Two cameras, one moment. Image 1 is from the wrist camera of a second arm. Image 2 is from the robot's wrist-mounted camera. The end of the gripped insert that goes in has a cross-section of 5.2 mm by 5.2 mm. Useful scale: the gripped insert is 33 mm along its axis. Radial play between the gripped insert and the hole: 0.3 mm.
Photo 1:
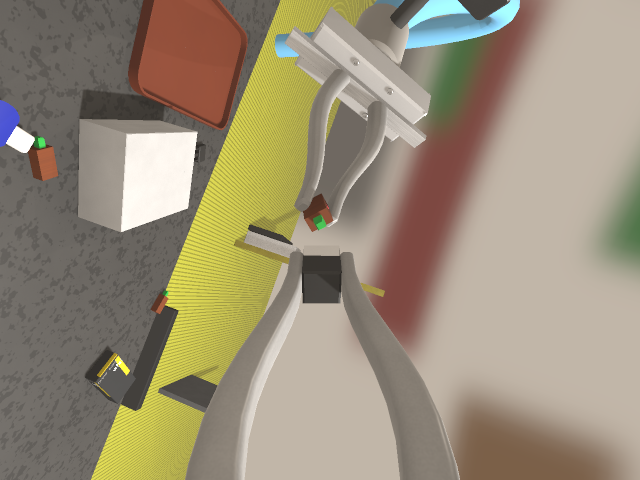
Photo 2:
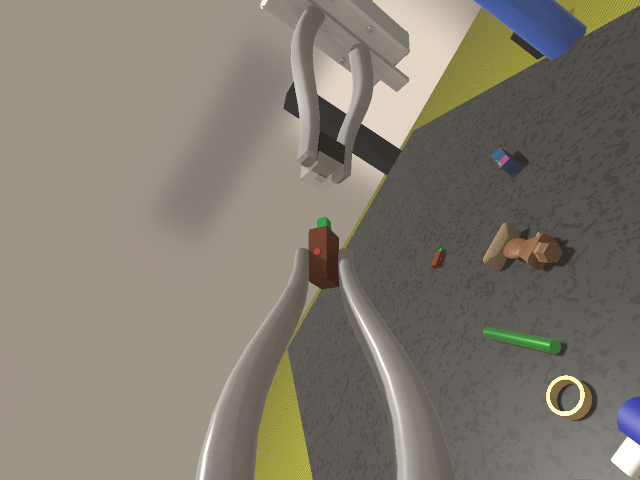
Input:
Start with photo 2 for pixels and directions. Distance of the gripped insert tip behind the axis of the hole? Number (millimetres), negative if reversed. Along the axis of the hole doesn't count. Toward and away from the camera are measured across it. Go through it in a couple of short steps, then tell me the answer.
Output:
Photo 2: tip at (324, 218), hole at (321, 178)
Photo 1: tip at (320, 225), hole at (321, 260)
Let g be the gap along the axis, d the offset away from photo 2's camera, and s the offset to the right in photo 2
s ≈ 3.5 mm
In photo 2 it looks 19.3 mm out along the axis: 0.78 g + 0.63 d - 0.01 s = 19.3
In photo 1 it looks 19.1 mm out along the axis: 0.5 g - 0.72 d + 0.48 s = 19.1
Solving: g = 28.4 mm, d = -4.5 mm
=> -4.5

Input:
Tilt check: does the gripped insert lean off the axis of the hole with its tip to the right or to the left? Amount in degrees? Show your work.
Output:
Tip at (324, 218)
30 mm back along its center line: (324, 276)
If it were straight, that would be at (319, 274)
The difference has a component of 5.1 px to the right
At about 2.2 px/mm, that's 5.1 / 2.2 = 2.3 mm
Its tail end leans asin(2.3 / 30) = 4° that way, so its tip points to the left
=> left, 4°

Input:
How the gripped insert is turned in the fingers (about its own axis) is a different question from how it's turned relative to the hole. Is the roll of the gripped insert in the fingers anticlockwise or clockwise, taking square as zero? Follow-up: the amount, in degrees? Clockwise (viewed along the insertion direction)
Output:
anticlockwise, 26°

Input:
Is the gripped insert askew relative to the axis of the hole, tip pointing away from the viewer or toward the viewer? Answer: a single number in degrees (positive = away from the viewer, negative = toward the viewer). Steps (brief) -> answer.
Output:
Tip at (324, 218)
30 mm back along its center line: (324, 276)
If it were straight, that would be at (319, 274)
The difference has a component of 2.0 px away from the viewer
At about 0.9 px/mm, that's 2.0 / 0.9 = 2.2 mm
Its tail end leans asin(2.2 / 30) = 4° that way, so its tip points toward the viewer
=> -4

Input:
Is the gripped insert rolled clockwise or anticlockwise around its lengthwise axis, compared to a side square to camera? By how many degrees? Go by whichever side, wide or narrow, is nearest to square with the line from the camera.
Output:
Unclear from this view: somewhere between 15° anticlockwise and 53° anticlockwise. I'd look again from closer, or from another side.

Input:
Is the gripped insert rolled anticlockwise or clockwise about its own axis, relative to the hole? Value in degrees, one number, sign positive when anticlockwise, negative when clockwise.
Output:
-28

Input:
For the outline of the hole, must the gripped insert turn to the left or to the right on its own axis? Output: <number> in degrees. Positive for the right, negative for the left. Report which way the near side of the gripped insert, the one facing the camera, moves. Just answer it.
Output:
-28

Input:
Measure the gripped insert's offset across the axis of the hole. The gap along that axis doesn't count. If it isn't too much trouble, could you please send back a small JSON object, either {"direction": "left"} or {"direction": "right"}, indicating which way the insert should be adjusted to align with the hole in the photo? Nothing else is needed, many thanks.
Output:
{"direction": "left"}

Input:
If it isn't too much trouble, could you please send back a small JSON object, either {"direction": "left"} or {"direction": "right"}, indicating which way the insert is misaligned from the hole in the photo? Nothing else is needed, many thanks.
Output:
{"direction": "right"}

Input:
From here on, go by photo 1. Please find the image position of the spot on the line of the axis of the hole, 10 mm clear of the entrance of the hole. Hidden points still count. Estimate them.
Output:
(321, 250)

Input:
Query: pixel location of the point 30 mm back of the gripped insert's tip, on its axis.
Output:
(315, 206)

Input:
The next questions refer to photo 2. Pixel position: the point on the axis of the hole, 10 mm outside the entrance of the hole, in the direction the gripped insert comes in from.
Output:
(319, 193)

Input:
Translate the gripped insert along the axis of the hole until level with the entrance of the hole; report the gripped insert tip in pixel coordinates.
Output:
(328, 173)

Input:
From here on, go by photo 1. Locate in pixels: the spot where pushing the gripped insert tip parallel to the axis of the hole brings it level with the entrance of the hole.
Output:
(320, 250)
